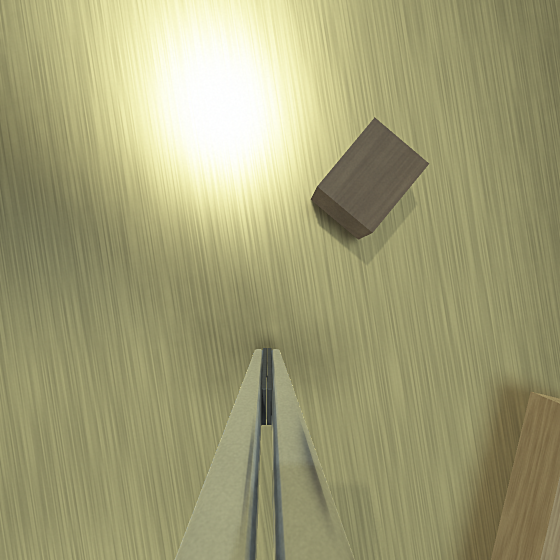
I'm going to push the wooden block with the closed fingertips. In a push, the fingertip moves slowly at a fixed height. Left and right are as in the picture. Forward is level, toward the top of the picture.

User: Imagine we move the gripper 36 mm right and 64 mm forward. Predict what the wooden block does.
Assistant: It slides along with almost no turn.
